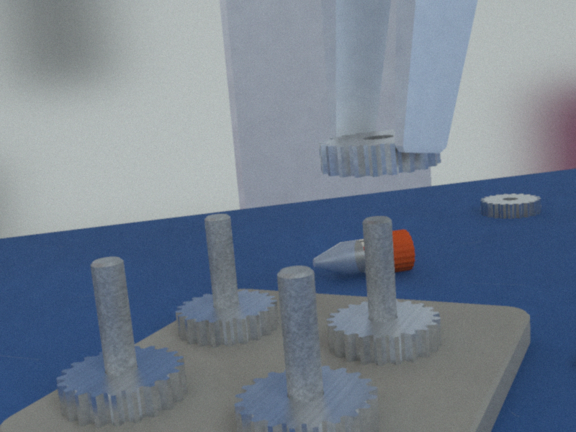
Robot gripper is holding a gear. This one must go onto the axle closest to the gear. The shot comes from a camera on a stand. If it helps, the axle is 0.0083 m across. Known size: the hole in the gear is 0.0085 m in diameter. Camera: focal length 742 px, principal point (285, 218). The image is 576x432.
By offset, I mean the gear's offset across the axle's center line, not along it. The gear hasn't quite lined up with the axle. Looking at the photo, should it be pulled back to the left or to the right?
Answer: It should be pulled back to the left.
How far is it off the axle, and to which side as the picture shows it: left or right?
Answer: 1.9 mm to the right
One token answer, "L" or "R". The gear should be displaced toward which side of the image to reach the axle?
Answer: L
